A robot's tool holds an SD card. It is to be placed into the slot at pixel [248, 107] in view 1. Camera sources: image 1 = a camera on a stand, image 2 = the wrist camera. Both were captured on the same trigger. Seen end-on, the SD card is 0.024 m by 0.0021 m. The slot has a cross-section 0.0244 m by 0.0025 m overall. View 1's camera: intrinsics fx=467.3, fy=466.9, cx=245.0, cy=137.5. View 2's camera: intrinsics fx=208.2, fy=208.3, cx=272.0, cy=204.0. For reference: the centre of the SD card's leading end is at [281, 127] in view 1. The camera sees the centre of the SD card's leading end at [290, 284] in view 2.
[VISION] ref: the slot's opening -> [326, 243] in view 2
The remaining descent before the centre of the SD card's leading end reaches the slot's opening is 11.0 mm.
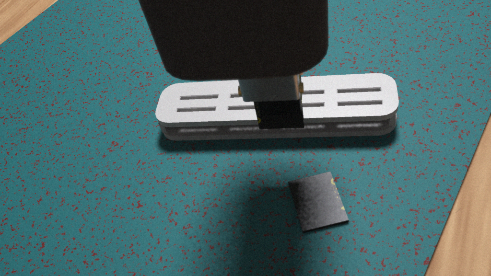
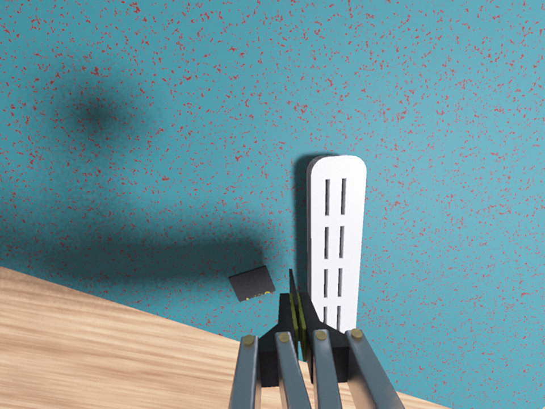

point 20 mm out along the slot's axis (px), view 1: [242, 82]
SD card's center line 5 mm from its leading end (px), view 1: [280, 120]
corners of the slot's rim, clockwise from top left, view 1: [228, 106], [268, 104], [268, 108], [227, 109]
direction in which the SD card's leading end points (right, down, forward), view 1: [0.16, 0.64, 0.75]
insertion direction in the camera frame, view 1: [0.16, 0.64, 0.75]
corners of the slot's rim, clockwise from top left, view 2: [324, 227], [328, 226], [327, 259], [324, 259]
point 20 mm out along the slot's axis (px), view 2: [335, 258]
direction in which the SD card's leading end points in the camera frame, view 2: [-0.02, -0.27, 0.96]
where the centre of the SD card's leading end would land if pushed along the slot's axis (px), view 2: [289, 274]
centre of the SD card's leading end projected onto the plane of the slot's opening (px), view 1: [283, 140]
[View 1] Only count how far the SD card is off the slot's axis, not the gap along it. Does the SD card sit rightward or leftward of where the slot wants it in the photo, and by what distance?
Rightward, 16.4 mm
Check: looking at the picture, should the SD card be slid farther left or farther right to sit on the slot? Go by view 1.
Farther left
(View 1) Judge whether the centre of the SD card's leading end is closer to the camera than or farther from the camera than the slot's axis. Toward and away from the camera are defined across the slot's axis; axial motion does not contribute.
closer
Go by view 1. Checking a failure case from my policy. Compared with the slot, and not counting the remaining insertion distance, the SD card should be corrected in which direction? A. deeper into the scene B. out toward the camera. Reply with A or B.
A
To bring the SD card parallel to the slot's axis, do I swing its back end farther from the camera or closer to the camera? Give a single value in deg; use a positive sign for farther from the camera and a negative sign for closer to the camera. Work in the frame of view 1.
0
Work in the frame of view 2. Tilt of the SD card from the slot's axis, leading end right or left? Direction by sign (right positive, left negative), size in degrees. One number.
0
